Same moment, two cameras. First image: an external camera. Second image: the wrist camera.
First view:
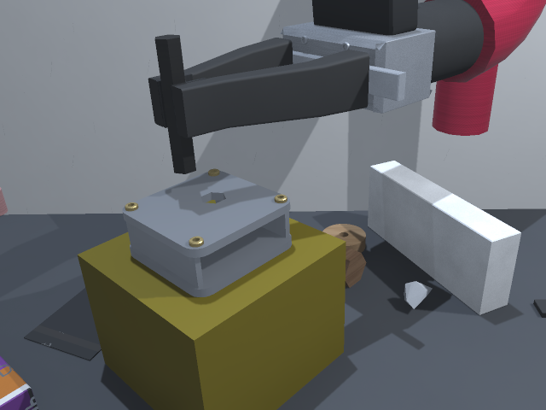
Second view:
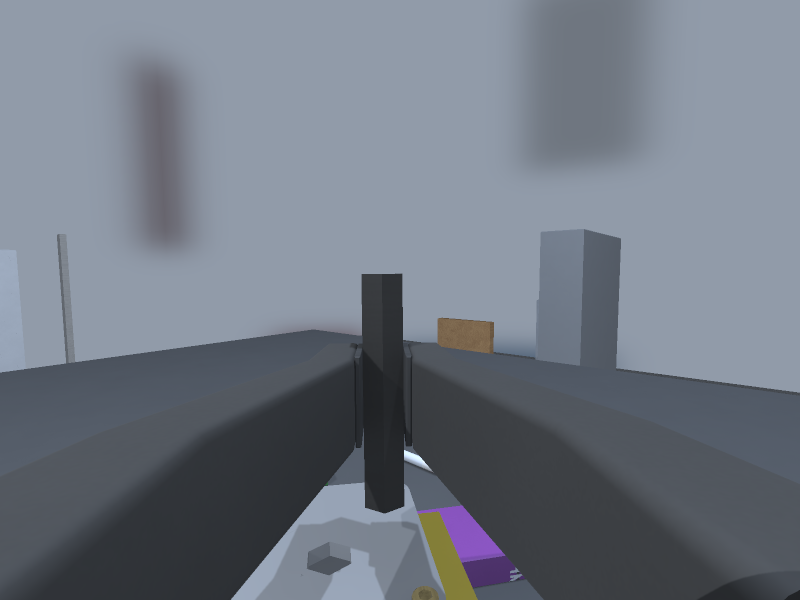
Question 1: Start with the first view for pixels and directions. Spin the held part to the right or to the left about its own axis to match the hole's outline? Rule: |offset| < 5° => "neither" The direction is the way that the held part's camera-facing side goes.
Right
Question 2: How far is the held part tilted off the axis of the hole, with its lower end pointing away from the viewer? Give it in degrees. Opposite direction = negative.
0
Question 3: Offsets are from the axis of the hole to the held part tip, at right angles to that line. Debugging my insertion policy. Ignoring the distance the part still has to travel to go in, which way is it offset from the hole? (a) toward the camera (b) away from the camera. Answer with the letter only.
b
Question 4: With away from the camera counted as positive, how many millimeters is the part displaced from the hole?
11 mm
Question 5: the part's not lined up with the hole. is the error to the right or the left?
to the left
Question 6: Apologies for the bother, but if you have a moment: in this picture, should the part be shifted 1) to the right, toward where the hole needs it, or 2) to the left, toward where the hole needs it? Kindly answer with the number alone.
1
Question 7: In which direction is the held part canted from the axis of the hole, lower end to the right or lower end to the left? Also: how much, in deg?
0°
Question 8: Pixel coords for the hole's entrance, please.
[213, 197]
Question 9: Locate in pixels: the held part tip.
[185, 169]
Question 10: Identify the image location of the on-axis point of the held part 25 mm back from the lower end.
[178, 123]
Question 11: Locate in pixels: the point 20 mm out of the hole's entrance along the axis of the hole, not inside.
[209, 161]
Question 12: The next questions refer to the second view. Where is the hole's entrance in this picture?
[329, 557]
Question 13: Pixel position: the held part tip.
[384, 500]
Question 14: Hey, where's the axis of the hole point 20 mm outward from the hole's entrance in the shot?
[327, 489]
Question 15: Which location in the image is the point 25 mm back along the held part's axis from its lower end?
[383, 417]
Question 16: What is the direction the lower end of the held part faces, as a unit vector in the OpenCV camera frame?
[0.01, 1.00, 0.08]
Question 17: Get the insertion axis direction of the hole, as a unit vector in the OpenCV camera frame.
[0.01, 1.00, 0.08]
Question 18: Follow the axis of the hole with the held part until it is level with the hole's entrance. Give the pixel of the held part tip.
[385, 542]
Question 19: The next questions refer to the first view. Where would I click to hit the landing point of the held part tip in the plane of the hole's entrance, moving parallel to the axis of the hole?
[188, 191]
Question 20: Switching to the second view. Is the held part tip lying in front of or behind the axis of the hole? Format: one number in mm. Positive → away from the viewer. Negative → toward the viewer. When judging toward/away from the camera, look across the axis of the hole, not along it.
5
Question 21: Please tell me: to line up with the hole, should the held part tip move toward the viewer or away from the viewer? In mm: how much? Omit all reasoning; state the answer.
5 mm toward
